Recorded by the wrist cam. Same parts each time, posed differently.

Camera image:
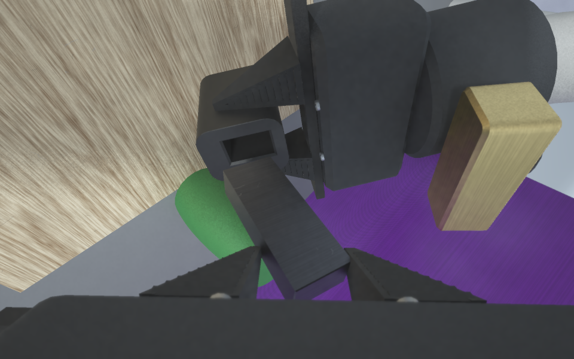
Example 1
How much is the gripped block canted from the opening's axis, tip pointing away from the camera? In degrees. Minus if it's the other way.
2
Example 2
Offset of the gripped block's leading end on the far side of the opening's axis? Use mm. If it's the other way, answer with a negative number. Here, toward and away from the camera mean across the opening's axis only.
-5.7
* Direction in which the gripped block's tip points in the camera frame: [-0.50, -0.63, 0.60]
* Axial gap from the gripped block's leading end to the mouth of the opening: 22.7 mm

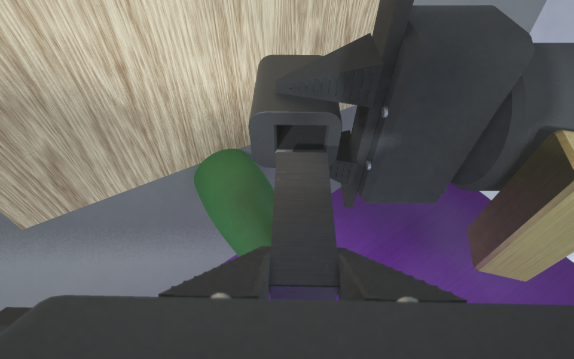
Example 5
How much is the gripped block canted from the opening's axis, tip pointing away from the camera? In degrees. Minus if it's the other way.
0
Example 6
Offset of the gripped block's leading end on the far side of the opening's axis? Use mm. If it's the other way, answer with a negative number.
0.0
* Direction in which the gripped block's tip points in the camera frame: [0.02, -0.76, 0.65]
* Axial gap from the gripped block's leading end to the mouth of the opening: 15.1 mm

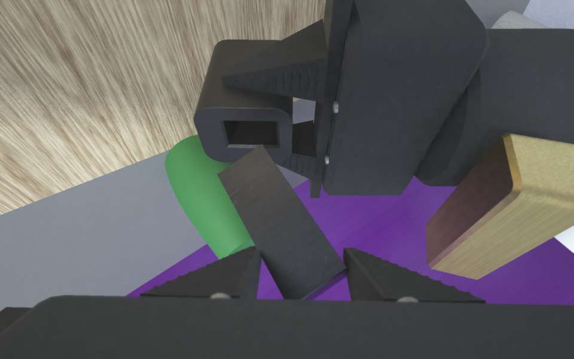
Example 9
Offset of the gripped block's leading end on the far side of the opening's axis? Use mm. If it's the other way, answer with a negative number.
-0.1
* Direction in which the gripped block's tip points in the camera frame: [-0.50, -0.72, 0.48]
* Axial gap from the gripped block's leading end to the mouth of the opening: 17.8 mm

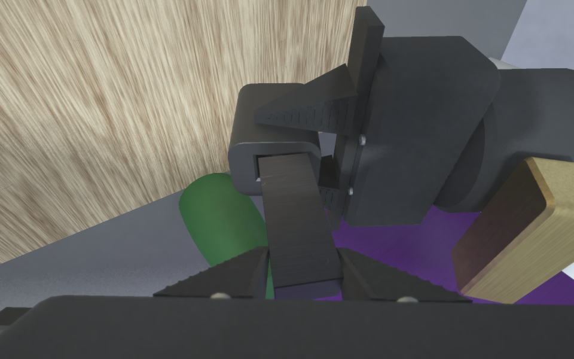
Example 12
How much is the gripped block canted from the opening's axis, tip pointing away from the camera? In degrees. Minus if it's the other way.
0
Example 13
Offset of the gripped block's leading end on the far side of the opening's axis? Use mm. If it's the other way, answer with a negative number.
-6.6
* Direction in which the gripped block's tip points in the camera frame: [-0.15, -0.72, 0.68]
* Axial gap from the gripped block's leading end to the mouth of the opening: 5.4 mm

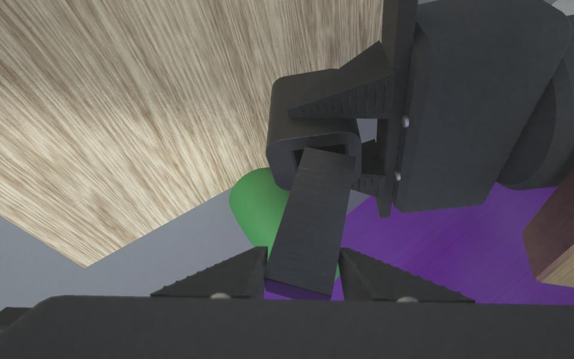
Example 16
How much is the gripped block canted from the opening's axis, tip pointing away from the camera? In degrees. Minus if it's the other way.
-1
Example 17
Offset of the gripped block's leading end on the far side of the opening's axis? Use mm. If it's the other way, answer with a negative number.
-5.7
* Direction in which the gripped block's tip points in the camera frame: [0.27, -0.76, 0.59]
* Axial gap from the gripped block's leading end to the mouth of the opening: 6.6 mm
